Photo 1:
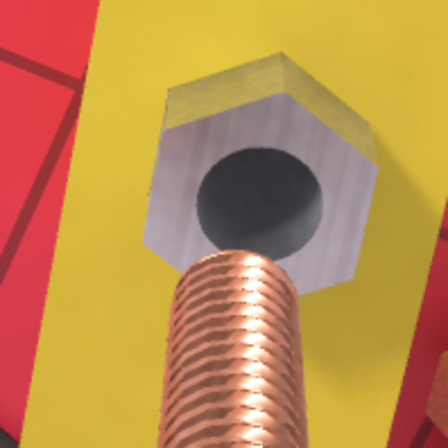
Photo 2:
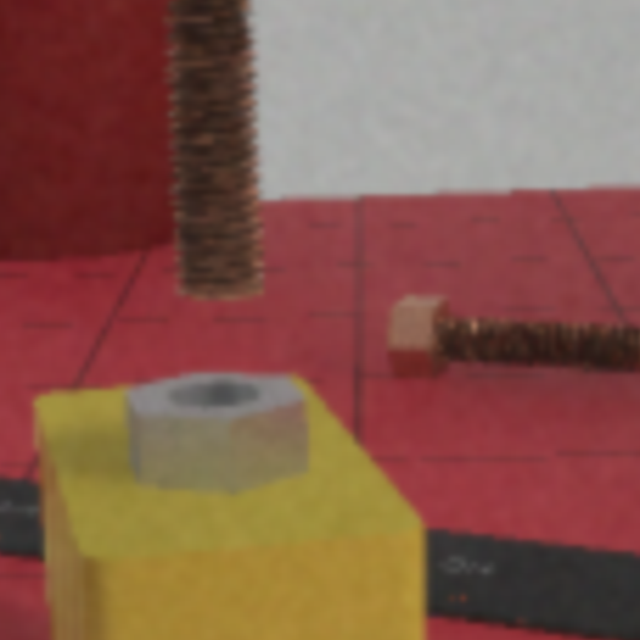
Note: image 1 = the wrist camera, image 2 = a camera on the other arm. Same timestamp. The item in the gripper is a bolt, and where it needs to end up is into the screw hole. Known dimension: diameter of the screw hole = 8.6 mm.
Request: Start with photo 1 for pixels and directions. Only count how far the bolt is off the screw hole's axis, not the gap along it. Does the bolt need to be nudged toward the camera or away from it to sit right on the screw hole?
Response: Toward it

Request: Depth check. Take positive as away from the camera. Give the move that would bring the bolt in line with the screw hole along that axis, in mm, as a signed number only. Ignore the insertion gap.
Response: -1.8

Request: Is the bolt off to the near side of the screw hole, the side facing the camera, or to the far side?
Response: far

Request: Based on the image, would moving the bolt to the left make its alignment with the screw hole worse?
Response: Yes

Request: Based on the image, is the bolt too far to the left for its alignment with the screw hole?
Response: Yes

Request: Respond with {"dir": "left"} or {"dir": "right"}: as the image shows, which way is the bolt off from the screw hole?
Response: {"dir": "left"}
